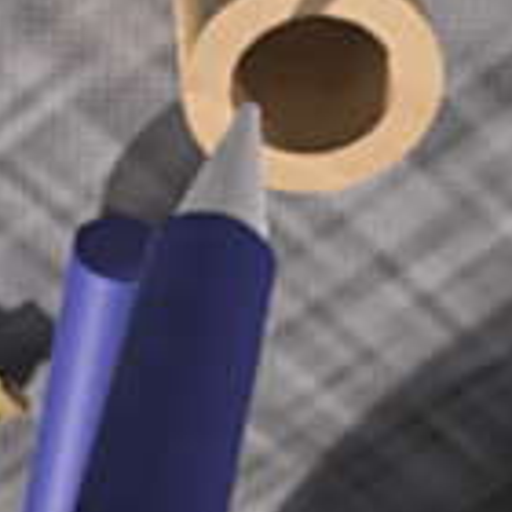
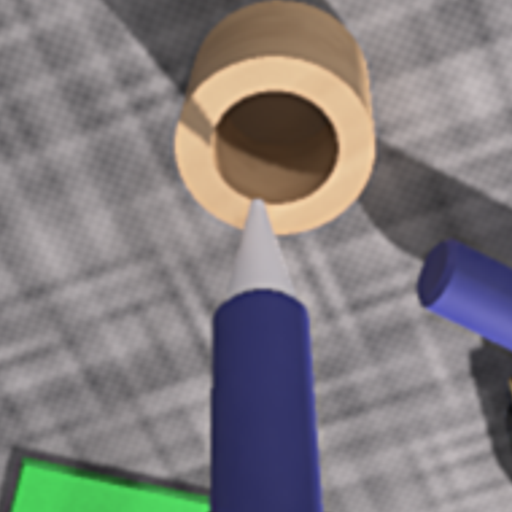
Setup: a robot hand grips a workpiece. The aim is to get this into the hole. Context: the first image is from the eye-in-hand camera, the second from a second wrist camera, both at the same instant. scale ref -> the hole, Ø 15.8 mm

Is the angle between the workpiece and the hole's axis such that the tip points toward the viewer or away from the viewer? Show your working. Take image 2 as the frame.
If it were straight, the workpiece would be seen about 31° from end-on
It's seen about 48° from end-on
Its back end leans 48 - 31 = 17° away from the viewer, so its tip points toward the viewer
Answer: Toward
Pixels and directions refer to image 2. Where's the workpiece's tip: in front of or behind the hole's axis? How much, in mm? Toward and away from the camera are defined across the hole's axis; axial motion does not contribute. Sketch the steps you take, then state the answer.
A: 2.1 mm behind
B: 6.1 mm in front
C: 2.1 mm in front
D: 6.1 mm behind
Image 2: tip at (257, 204), hole at (275, 148)
Image 1: tip at (249, 108), hole at (313, 86)
Let g be the gap along the axis, d the offset away from image 2's camera, and s the offset to the right in image 2
s ≈ -1.6 mm
In image 2 it looks 6.9 mm out along the axis: 0.47 g + 0.88 d + 0.01 s = 6.9
In image 1 it looks 0.8 mm out along the axis: 0.59 g + 0.02 d + 0.81 s = 0.8
Solving: g = 3.3 mm, d = 6.1 mm
Answer: D
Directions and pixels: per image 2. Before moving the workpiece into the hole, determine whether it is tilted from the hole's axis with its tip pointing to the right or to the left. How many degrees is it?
Left, 6°
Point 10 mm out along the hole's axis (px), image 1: (328, 153)
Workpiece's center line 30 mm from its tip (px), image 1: (178, 397)
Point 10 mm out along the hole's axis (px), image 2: (271, 190)
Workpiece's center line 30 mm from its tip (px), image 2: (263, 431)
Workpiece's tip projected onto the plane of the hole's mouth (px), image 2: (258, 190)
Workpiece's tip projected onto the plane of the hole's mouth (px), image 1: (246, 88)
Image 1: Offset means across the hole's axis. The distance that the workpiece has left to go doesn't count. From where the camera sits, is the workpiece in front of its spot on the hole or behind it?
in front
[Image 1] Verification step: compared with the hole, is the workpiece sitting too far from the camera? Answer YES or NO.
NO
